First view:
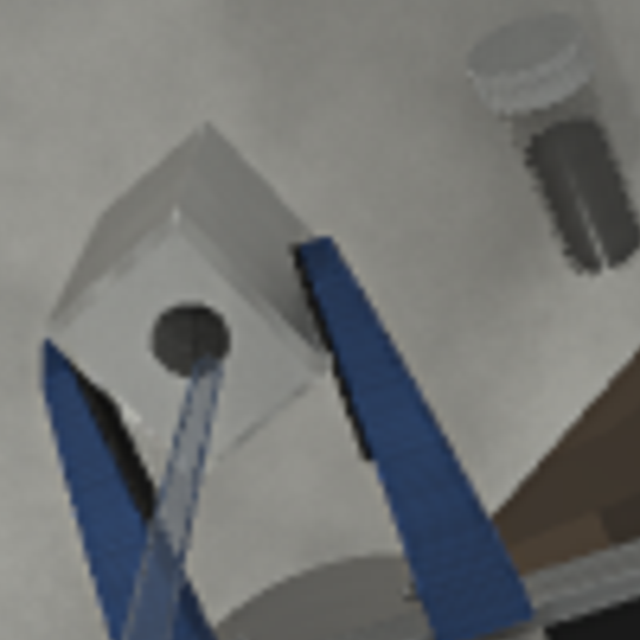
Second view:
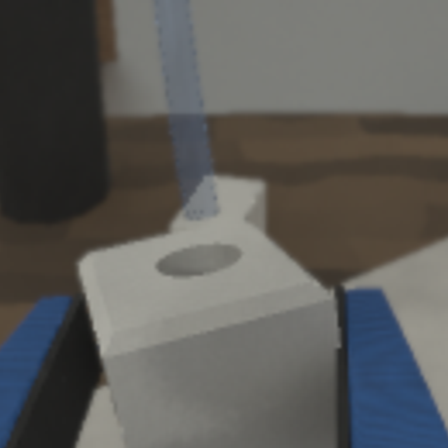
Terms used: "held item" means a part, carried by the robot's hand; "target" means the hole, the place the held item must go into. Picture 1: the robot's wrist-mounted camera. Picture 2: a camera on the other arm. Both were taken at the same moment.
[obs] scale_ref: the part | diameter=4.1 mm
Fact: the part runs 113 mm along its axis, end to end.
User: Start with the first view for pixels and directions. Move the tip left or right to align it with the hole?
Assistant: Left

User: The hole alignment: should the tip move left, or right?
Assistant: Left
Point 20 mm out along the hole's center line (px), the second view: (173, 100)
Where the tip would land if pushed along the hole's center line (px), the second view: (210, 266)
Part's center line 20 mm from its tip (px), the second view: (177, 45)
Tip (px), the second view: (201, 215)
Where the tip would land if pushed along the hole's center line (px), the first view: (210, 354)
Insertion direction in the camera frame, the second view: [0.10, 0.92, 0.38]

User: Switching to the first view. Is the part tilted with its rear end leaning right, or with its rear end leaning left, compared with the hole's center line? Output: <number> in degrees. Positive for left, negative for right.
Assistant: +1

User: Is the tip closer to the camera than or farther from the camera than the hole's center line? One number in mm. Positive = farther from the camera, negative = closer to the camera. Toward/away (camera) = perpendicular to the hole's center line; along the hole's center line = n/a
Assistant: +1.5

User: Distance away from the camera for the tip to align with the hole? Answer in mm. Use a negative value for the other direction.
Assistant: -1.5
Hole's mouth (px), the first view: (190, 340)
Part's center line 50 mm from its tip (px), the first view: (172, 523)
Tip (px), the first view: (207, 371)
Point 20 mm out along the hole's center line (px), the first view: (179, 393)
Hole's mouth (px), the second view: (199, 259)

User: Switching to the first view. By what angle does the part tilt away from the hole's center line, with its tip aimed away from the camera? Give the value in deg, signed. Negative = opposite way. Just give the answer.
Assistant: +2

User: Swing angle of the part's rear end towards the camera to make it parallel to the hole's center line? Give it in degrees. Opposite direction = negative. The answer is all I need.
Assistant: -2

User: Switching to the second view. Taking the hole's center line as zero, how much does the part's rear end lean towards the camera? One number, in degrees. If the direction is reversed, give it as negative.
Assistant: -2
